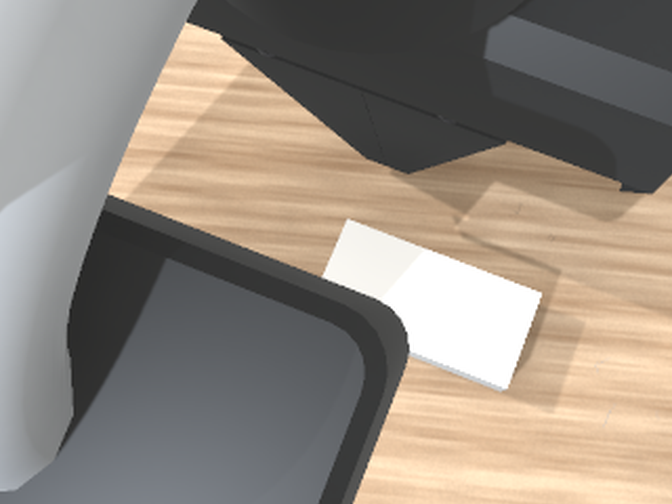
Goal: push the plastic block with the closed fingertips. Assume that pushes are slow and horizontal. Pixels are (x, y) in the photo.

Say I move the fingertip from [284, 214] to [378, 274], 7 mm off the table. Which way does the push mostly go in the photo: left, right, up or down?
right

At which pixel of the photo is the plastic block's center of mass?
[424, 306]

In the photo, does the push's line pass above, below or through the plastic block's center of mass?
Through it

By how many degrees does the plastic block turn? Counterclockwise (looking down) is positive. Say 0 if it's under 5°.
0
